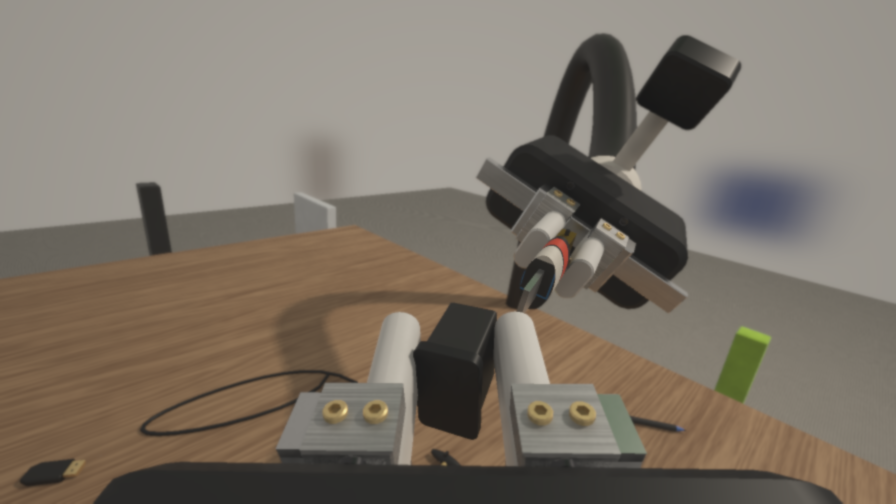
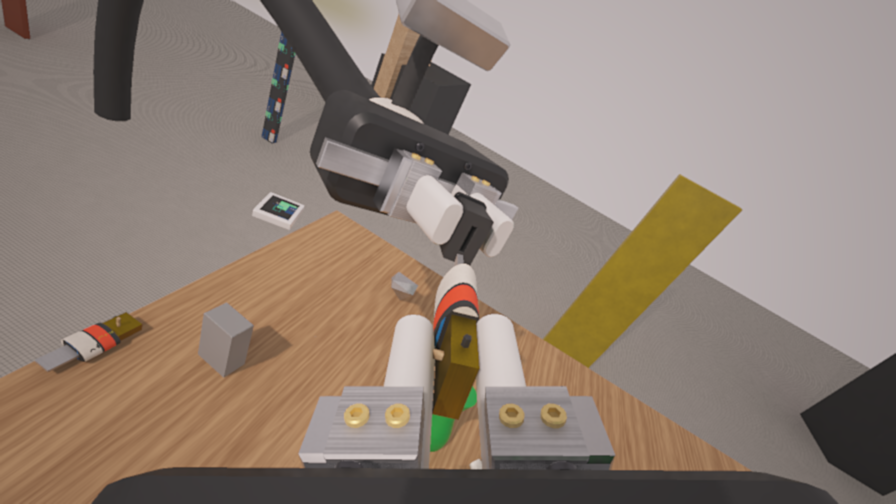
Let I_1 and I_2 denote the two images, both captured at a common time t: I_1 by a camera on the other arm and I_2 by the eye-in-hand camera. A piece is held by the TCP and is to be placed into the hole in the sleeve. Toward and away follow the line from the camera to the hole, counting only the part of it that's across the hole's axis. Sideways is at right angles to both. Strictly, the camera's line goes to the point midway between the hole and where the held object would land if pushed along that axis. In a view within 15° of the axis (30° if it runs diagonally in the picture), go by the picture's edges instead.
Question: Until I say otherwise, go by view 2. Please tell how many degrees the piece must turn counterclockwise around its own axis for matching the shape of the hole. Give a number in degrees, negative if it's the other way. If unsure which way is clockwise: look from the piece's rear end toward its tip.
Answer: -11
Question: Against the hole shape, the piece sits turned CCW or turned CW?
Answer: CCW
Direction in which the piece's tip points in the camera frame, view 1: [-0.49, 0.35, -0.80]
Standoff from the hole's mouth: 29.3 mm
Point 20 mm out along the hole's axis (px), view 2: (477, 258)
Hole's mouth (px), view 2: (468, 239)
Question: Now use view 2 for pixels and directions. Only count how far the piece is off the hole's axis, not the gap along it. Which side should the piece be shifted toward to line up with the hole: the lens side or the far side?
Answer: the far side
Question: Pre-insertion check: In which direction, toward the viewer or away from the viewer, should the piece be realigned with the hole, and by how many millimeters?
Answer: Away from the viewer, 4.9 mm
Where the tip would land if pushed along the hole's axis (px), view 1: (503, 356)
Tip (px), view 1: (521, 304)
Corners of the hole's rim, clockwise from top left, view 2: (472, 226), (477, 228), (463, 252), (459, 251)
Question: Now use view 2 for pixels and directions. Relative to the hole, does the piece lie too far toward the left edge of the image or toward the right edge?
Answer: It lies too far toward the left edge.
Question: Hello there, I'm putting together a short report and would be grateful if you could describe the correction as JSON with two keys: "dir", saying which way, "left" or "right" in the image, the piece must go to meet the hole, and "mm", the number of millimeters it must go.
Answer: {"dir": "right", "mm": 9.7}
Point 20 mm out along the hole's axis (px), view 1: (489, 305)
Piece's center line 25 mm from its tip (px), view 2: (455, 304)
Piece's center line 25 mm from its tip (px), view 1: (541, 278)
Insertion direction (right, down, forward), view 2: [-0.13, -0.44, 0.89]
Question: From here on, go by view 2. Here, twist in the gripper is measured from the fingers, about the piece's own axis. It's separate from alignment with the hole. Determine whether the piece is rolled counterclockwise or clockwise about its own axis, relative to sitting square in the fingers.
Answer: Clockwise
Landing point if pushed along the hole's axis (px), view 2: (445, 238)
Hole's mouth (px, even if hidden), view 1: (472, 340)
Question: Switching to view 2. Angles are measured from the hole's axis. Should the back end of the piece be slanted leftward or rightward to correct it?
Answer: It should be slanted rightward.
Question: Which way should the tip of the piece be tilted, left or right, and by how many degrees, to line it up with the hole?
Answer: Left, 9 degrees
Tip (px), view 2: (455, 268)
